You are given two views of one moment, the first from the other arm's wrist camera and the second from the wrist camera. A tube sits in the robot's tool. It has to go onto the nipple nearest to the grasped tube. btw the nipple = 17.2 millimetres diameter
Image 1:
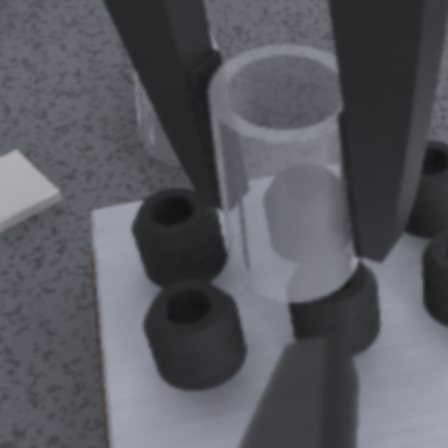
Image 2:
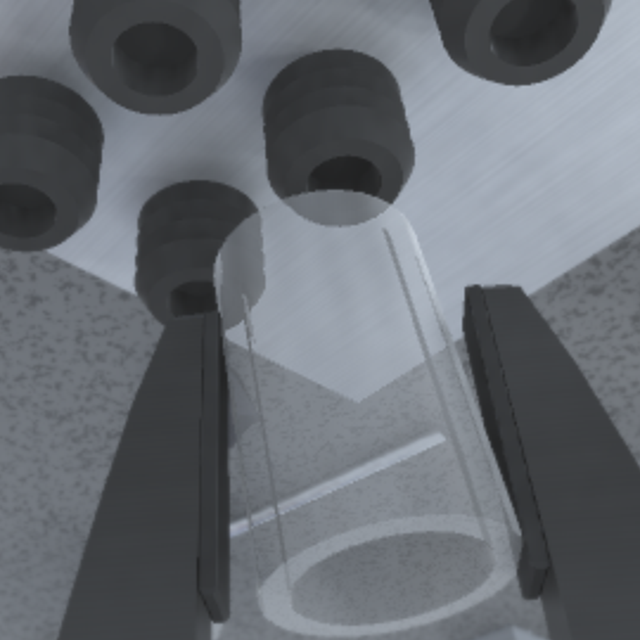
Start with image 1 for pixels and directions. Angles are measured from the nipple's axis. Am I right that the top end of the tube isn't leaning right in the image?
No

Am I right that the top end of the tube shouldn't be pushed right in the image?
Yes

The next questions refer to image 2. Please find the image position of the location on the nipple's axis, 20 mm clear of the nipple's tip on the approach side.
(366, 323)

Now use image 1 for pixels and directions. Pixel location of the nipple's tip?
(330, 276)

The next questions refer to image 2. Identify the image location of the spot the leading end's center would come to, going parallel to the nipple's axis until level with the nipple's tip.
(309, 215)

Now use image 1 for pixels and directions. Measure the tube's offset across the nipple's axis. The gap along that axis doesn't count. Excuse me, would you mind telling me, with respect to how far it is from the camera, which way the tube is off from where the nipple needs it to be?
Too near the camera

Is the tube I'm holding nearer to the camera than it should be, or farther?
It's nearer than it should be.

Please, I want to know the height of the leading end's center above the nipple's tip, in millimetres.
8 mm

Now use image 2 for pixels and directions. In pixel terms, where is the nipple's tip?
(343, 184)

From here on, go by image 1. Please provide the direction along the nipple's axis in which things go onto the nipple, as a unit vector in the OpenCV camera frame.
[0.00, 0.67, 0.74]

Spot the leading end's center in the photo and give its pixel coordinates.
(294, 253)

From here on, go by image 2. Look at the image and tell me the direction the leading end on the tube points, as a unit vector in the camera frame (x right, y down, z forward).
[-0.14, -0.73, 0.67]

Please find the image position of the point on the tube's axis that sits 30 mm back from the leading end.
(375, 511)

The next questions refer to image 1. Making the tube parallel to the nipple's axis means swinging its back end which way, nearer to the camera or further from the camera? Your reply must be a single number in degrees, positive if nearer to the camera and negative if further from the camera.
-3

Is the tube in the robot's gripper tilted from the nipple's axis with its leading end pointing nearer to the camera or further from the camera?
further

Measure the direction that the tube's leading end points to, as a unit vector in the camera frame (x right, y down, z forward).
[-0.08, 0.64, 0.76]

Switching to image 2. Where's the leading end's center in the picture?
(315, 265)

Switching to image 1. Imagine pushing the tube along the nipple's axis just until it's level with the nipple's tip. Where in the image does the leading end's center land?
(299, 284)

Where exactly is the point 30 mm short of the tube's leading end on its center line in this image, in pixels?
(287, 124)

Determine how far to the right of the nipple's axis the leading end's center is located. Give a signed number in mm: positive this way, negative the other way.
-6

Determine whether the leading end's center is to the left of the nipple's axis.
yes

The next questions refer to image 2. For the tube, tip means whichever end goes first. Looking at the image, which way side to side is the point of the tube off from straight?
Left

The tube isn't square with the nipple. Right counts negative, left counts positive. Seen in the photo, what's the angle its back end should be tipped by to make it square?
5°
